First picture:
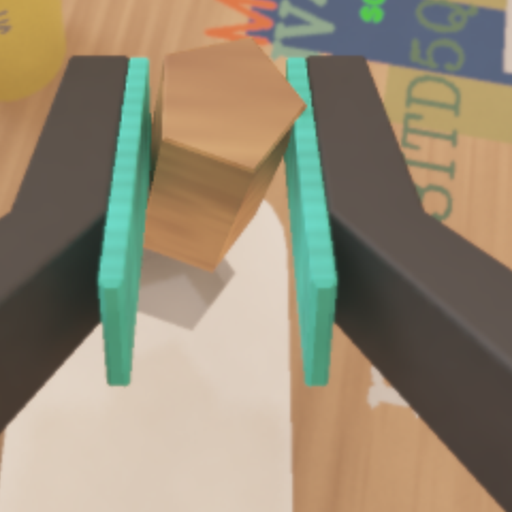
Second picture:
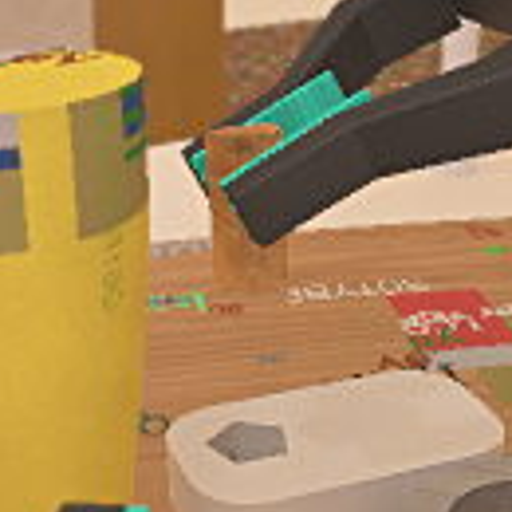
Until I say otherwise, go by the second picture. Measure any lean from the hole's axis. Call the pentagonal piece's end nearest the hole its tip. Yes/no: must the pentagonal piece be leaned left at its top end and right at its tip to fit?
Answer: no

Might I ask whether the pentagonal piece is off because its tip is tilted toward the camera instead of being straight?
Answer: Yes

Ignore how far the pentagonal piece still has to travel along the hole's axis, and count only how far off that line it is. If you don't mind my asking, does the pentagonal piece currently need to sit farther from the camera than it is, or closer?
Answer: closer

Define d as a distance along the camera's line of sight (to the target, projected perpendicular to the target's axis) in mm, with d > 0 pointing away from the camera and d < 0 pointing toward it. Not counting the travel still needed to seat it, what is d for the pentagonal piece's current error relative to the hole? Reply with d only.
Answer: 4

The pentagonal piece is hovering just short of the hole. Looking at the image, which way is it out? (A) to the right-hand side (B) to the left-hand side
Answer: A
